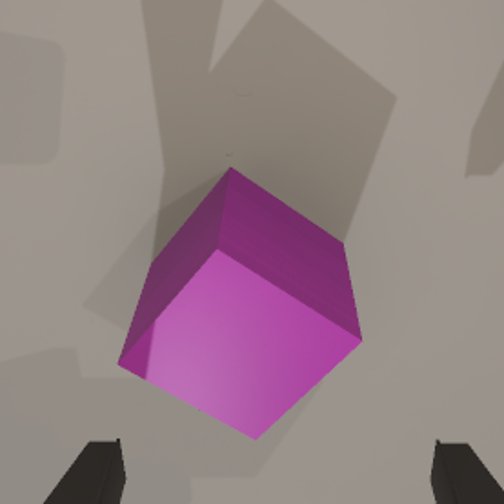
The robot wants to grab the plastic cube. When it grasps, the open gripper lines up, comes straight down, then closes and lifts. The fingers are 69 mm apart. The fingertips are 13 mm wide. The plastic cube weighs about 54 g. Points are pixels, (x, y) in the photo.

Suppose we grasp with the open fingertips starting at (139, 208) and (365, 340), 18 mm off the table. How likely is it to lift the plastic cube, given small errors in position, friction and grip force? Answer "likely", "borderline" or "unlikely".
likely
